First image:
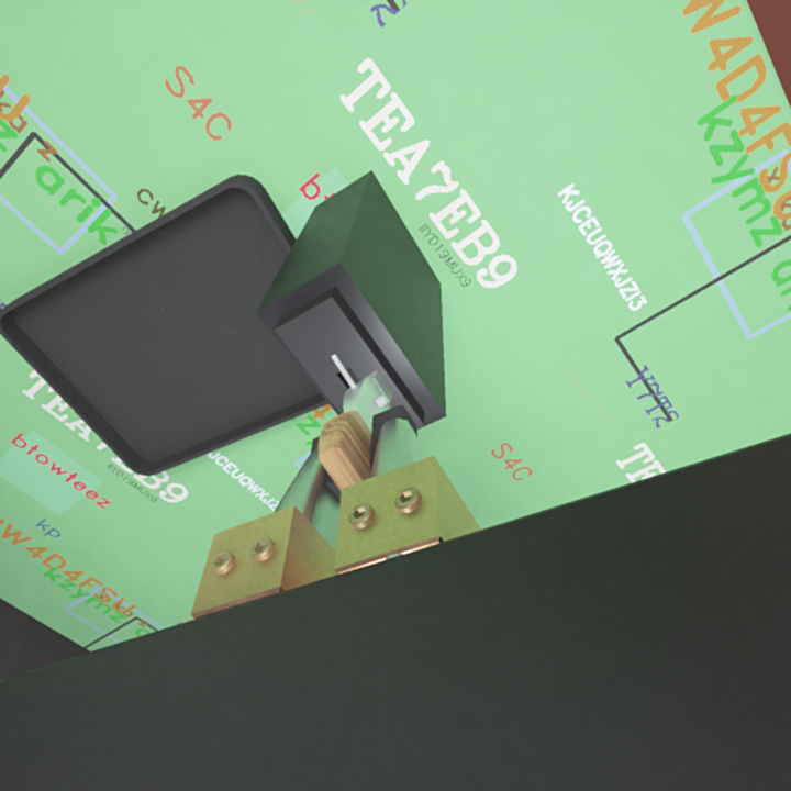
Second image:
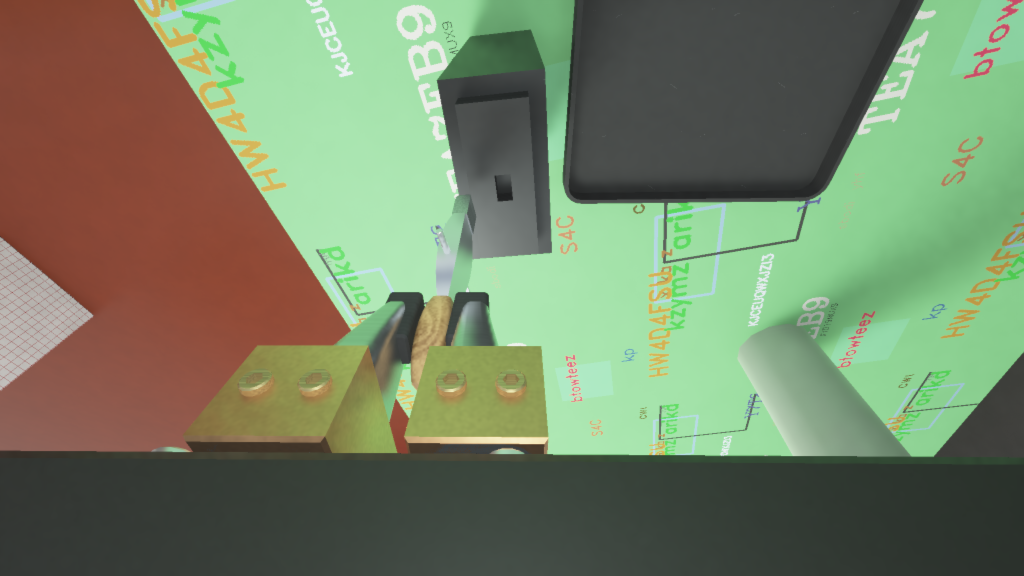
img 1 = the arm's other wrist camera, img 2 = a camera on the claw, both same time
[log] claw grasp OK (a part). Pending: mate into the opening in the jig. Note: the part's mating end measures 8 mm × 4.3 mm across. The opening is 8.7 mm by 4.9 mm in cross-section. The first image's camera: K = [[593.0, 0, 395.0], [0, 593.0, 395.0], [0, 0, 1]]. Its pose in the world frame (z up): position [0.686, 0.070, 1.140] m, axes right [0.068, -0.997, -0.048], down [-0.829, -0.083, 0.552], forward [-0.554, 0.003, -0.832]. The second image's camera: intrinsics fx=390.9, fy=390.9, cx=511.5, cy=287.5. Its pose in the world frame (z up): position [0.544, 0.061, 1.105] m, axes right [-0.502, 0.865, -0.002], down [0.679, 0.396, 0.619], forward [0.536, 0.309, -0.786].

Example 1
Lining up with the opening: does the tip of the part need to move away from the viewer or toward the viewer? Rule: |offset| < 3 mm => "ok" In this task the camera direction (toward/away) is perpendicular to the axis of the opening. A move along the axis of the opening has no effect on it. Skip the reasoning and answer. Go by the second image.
ok
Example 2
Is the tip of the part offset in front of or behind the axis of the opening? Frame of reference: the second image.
behind
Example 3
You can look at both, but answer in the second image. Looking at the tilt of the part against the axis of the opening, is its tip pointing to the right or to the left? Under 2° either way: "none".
none
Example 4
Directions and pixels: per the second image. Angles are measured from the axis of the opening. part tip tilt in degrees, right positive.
2
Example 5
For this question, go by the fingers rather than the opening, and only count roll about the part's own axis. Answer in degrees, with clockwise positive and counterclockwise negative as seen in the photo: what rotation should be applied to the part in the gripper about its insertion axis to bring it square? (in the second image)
+7°
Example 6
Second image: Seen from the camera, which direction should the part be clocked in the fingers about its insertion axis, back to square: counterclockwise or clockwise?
clockwise
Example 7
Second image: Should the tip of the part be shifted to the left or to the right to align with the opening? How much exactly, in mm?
right, 10.4 mm
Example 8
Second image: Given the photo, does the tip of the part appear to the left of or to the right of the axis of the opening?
left
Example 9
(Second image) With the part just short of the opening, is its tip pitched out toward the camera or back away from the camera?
Out toward the camera
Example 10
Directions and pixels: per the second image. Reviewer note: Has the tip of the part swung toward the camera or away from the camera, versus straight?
The tip has swung 16° toward the camera.
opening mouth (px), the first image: [351, 381]
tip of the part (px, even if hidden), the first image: [379, 384]
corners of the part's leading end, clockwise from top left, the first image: [368, 377], [378, 371], [390, 390], [380, 396]
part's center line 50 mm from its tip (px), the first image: [348, 455]
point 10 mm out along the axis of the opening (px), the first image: [347, 399]
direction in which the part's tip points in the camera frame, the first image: [0.10, -0.30, 0.95]
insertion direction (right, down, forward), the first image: [0.05, -0.55, 0.83]
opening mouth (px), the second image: [503, 188]
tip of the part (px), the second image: [467, 203]
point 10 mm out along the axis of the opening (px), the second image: [503, 202]
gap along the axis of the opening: 9.4 mm
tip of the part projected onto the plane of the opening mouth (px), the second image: [469, 189]
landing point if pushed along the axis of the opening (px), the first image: [381, 367]
